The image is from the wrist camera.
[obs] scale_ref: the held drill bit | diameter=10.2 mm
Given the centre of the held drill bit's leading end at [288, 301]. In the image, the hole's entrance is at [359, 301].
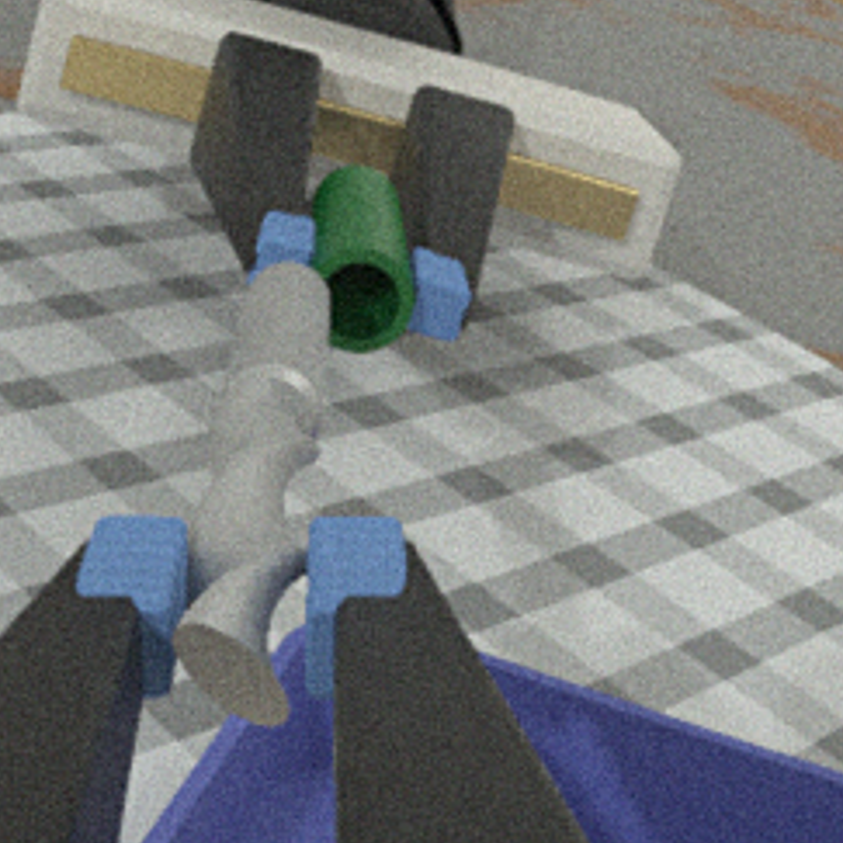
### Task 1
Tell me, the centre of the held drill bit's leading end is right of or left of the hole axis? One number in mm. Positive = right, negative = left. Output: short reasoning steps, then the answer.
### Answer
Leading end at [288, 301], hole at [359, 301]
Gap along the axis ≈ 11.5 mm
Pushed straight in, it lands at [290, 276]
Its miss has a component of 69.3 px left
Scale that way ≈ 7.82 px/mm
Offset = 69.3 / 7.82 = 8.9 mm
=> -8.9
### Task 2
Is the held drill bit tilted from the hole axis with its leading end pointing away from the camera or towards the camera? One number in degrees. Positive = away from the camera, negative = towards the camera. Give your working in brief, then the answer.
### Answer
If it were straight, the held drill bit would be seen about 16° from end-on
It's seen about 15° from end-on
Its tail end leans 16 - 15 = 1° towards the camera, so its leading end points away from the camera
=> +1
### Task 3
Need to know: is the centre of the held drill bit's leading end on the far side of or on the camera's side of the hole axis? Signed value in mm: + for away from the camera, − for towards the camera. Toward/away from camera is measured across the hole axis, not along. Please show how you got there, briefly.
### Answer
Leading end at [288, 301], hole at [359, 301]
Gap along the axis ≈ 11.5 mm
Pushed straight in, it lands at [290, 276]
Its miss has a component of 23.1 px towards the camera
Scale that way ≈ 7.52 px/mm
Offset = 23.1 / 7.52 = 3.1 mm
=> -3.1
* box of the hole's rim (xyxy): [318, 261, 400, 340]
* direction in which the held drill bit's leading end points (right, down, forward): [-0.01, -0.35, 0.94]
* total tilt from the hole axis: 1°
